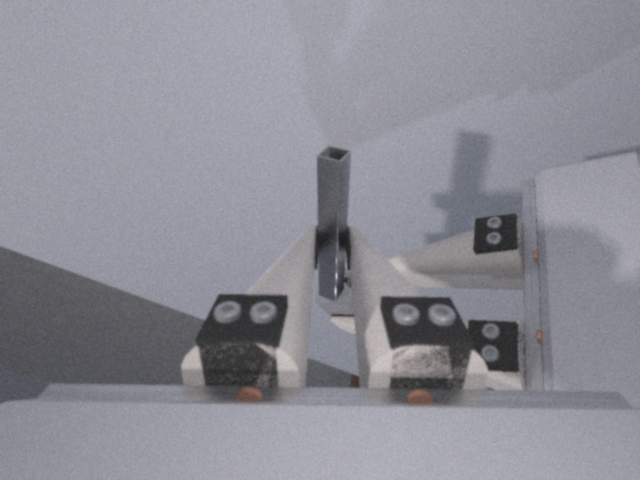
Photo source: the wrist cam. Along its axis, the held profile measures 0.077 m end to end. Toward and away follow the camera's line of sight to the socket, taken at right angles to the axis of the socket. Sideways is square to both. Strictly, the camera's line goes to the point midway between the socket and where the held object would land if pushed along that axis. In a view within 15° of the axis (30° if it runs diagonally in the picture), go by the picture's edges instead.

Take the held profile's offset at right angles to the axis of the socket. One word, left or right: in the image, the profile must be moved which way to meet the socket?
right

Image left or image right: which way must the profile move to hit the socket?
Image right

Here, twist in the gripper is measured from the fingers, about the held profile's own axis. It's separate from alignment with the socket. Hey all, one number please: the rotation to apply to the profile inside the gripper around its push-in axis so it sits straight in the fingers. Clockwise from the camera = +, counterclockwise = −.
-25°

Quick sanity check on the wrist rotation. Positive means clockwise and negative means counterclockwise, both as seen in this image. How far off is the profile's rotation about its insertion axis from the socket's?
7°

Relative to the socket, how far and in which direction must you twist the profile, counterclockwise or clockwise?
Twist it 7° counterclockwise.

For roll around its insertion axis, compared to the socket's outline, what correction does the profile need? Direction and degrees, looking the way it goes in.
Counterclockwise 7°

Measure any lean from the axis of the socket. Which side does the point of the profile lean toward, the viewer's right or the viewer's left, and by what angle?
The viewer's left, 27°

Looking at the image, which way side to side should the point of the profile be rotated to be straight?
Right

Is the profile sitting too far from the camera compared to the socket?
No

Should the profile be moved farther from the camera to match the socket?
Yes
